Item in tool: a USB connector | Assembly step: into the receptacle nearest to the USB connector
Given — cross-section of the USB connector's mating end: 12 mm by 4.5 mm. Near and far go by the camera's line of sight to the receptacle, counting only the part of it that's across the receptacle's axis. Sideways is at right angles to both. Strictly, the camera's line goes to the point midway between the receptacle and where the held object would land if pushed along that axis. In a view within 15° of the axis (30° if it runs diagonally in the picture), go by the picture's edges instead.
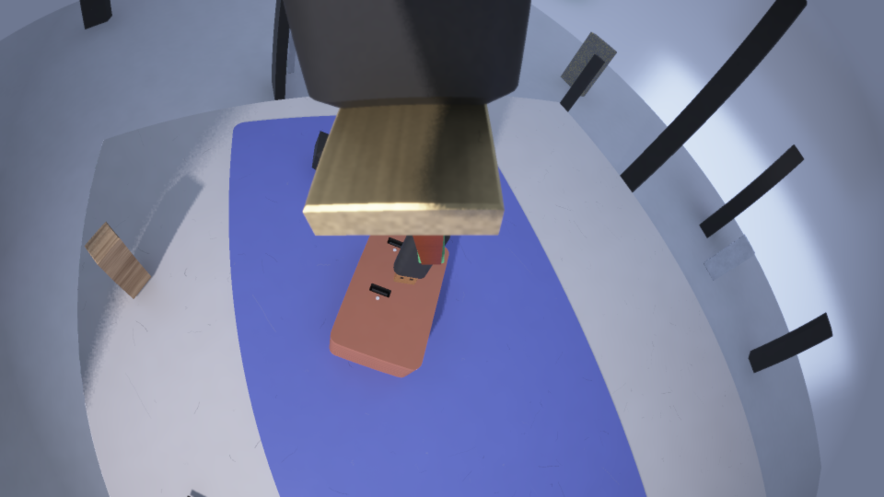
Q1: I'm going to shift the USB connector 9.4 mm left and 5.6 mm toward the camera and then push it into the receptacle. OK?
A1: No. Swing the USB connector's top 3° toward the camera, pivoting on its lower end. Twist it 13° clockwise, as seen from its top. Then make that move, and guide it straight in.
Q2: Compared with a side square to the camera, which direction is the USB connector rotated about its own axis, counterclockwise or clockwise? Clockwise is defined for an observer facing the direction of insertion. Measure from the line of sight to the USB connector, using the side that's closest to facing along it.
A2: Counterclockwise
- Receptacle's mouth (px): (380, 290)
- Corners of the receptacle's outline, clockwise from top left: (371, 282), (391, 290), (389, 297), (368, 290)
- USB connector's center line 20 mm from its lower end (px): (413, 261)
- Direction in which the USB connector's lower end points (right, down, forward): [-0.35, 0.54, 0.77]
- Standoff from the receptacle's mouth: 14.6 mm
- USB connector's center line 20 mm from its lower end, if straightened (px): (413, 263)
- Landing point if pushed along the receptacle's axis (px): (398, 290)
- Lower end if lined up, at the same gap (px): (384, 280)
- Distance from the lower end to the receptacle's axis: 11.0 mm
